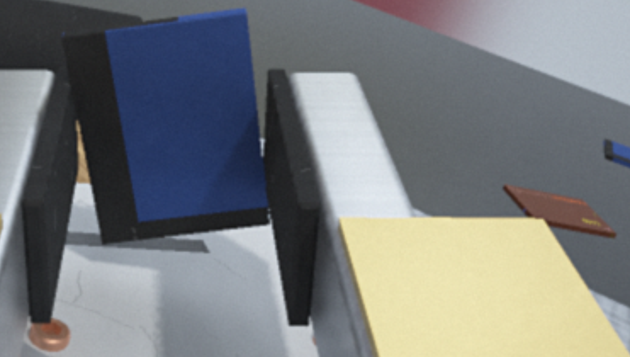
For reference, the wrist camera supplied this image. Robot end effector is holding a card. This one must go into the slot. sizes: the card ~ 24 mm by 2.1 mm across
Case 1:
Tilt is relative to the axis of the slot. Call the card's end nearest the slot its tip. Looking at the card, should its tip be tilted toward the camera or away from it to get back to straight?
toward
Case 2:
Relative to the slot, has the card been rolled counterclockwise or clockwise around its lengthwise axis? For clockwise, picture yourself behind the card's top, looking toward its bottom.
Clockwise
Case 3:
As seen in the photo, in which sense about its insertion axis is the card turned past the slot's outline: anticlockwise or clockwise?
clockwise
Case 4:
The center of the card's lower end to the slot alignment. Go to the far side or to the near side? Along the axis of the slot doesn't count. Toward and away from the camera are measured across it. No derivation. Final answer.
Far side
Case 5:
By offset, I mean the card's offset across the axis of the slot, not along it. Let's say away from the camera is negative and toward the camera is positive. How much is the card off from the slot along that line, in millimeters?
+7.4 mm
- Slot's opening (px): [130, 241]
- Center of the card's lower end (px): [185, 231]
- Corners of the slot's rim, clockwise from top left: [47, 230], [203, 240], [210, 253], [52, 243]
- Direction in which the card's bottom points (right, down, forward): [0.14, 0.90, 0.40]
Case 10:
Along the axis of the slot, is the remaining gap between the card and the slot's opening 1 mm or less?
No
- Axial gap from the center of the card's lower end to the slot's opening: 8.5 mm
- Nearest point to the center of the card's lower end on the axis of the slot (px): [144, 194]
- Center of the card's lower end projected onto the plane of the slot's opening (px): [170, 281]
